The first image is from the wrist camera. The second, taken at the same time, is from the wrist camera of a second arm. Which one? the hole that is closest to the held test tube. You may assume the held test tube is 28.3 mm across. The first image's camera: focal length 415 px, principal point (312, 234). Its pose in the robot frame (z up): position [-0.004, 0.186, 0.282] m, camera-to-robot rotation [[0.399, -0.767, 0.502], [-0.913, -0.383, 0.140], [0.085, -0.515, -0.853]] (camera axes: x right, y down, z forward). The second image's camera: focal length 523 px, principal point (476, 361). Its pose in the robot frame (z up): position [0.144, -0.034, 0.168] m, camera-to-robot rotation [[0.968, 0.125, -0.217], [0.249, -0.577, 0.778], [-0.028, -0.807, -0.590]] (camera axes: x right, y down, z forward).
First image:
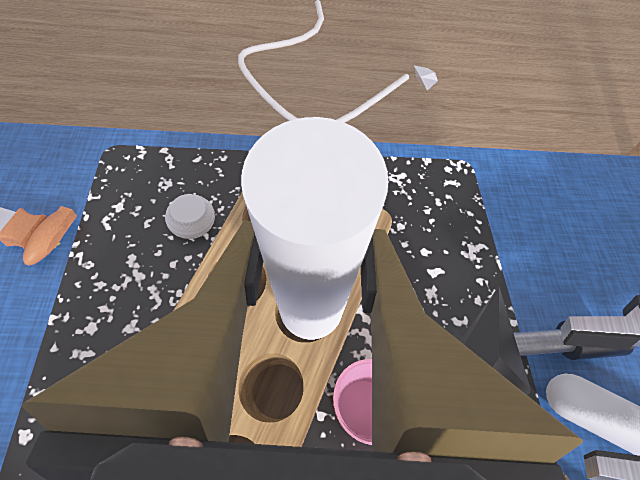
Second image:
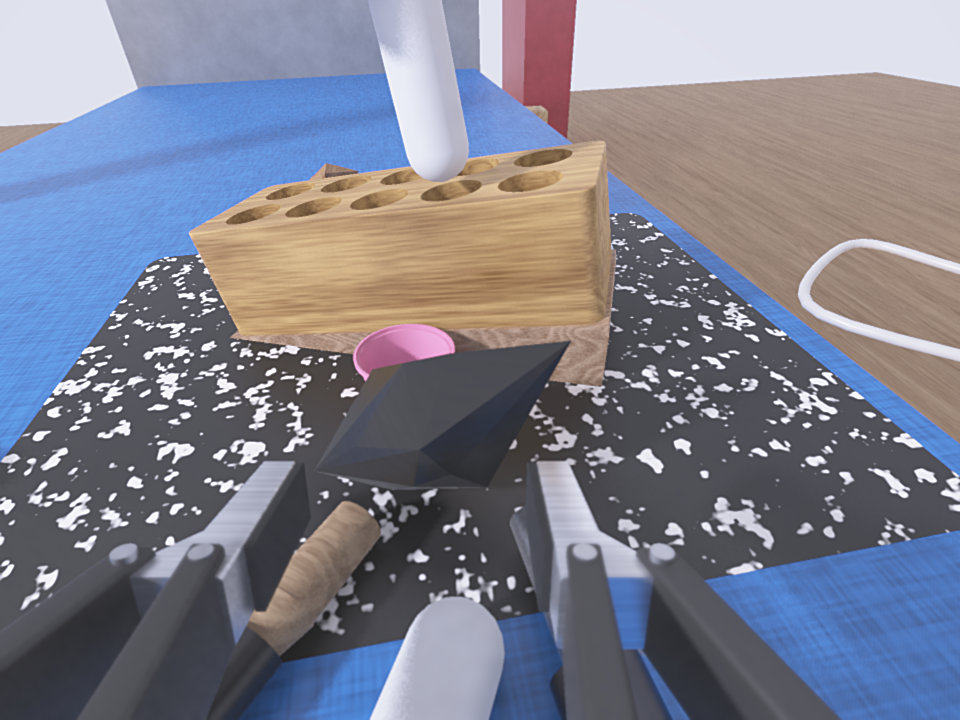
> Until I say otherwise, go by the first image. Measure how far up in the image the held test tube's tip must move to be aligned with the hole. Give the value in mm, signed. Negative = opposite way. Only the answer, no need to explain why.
2.2
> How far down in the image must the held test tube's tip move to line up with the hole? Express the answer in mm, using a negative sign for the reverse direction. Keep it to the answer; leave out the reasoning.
-2.2
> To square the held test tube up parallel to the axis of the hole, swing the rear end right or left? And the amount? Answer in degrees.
0°
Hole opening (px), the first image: (305, 311)
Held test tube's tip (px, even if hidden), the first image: (311, 313)
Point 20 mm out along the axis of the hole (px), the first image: (305, 302)
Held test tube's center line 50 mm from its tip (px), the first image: (311, 285)
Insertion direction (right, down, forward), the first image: [-0.02, 0.38, 0.92]
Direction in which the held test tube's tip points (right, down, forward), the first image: [-0.01, 0.38, 0.92]
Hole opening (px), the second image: (451, 190)
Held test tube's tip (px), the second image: (444, 180)
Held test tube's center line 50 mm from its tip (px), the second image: (417, 58)
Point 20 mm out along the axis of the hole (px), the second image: (441, 146)
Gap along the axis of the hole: 6.0 mm
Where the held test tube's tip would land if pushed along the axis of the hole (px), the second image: (447, 192)
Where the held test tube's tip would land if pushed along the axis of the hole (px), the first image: (310, 316)
